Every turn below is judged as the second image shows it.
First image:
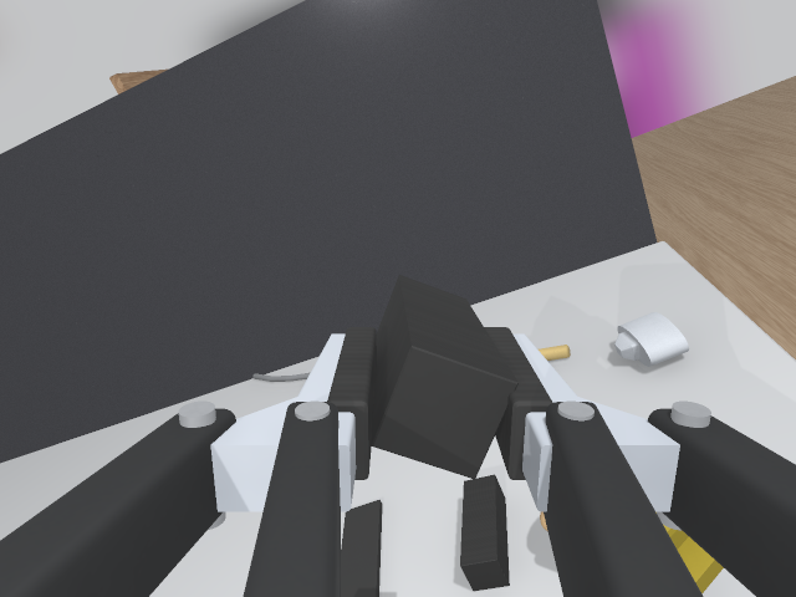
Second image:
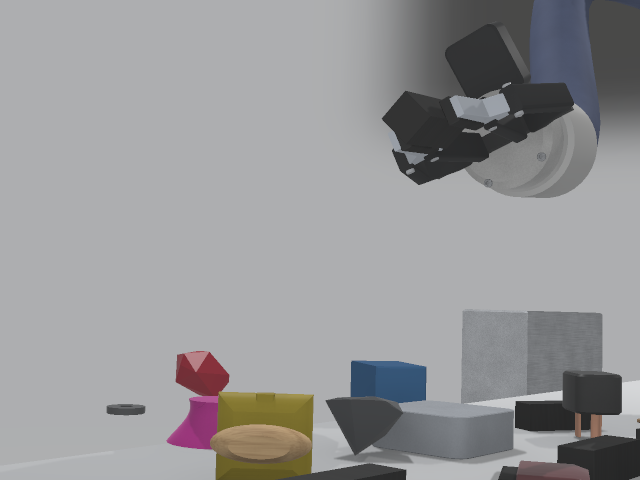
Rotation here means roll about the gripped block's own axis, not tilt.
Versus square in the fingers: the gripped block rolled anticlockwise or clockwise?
anticlockwise

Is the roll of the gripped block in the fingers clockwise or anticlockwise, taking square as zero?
anticlockwise
